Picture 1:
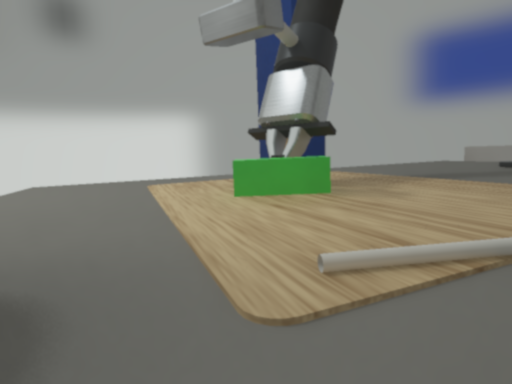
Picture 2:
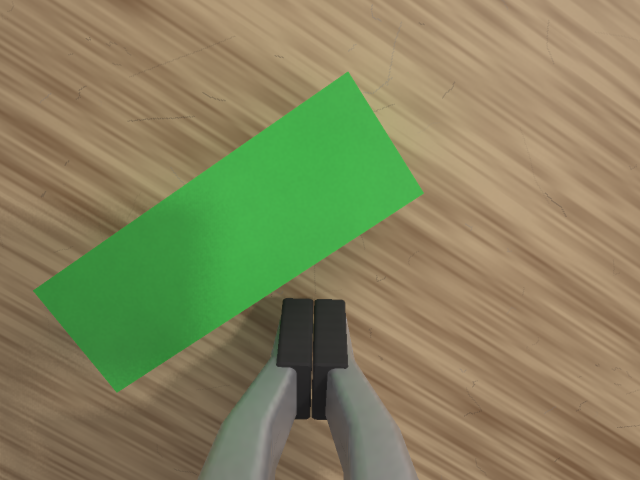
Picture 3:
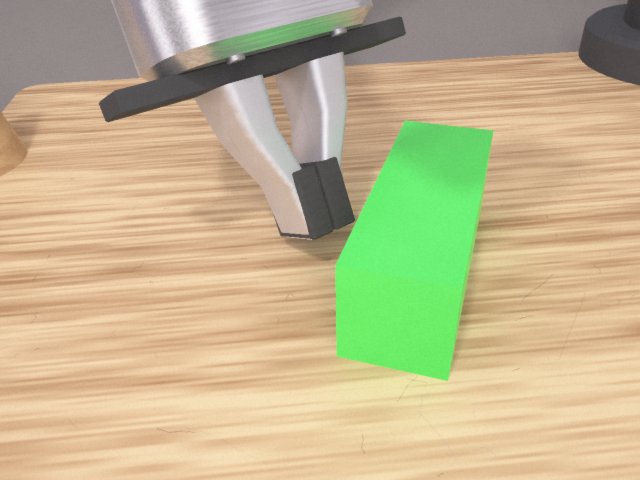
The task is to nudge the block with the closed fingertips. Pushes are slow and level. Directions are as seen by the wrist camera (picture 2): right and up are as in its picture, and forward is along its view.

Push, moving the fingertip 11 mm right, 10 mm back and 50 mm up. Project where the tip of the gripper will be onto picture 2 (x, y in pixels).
(358, 134)

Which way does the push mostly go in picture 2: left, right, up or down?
up

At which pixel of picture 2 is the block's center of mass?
(237, 230)

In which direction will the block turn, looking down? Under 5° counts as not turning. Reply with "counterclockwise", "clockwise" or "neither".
counterclockwise
